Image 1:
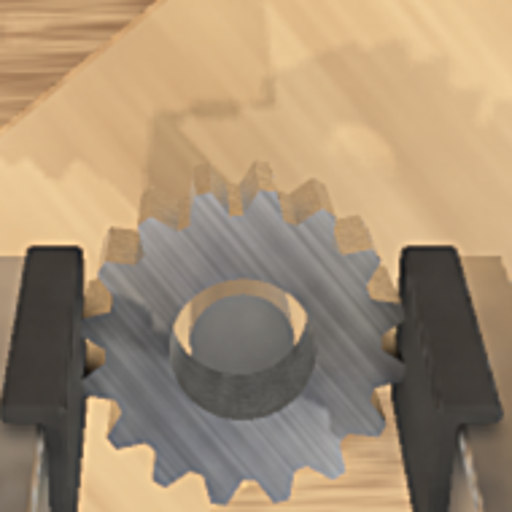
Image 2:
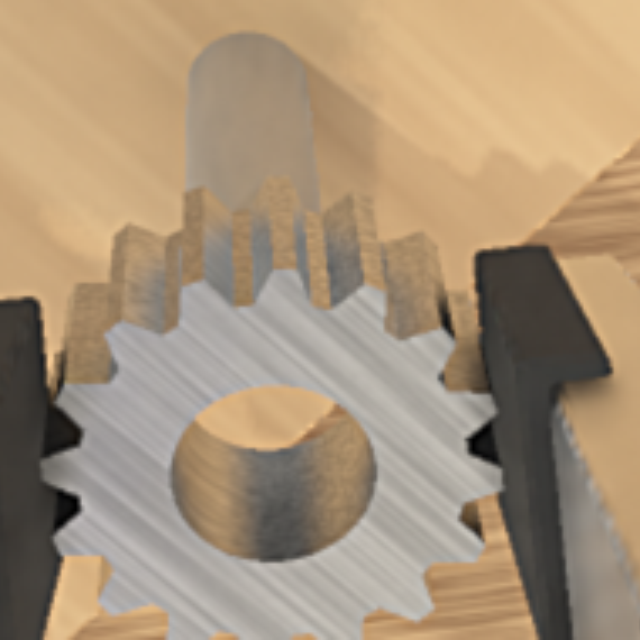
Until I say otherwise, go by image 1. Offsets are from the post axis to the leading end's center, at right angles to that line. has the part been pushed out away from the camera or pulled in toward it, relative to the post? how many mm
pulled in toward the camera, 4 mm
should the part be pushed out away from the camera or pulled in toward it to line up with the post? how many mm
pushed out away from the camera, 4 mm
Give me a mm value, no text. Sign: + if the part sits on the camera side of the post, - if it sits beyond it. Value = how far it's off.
4
